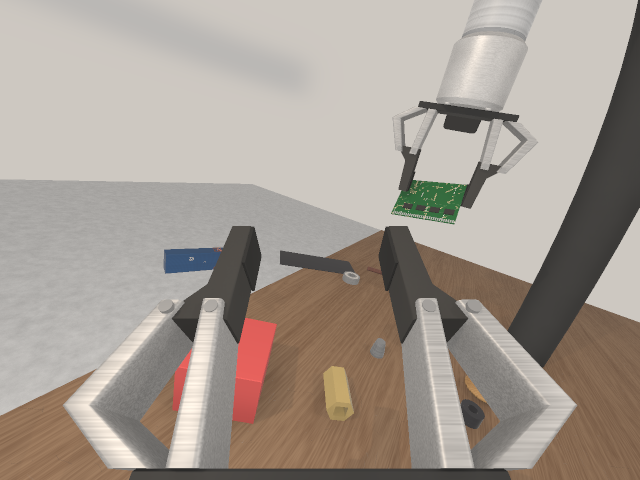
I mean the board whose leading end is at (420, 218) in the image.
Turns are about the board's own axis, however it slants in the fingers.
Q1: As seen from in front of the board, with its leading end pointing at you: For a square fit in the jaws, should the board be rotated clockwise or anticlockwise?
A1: Clockwise

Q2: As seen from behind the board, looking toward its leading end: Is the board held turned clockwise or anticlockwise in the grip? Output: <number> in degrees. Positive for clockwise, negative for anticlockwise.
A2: 13

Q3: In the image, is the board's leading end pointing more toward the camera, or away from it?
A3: Toward
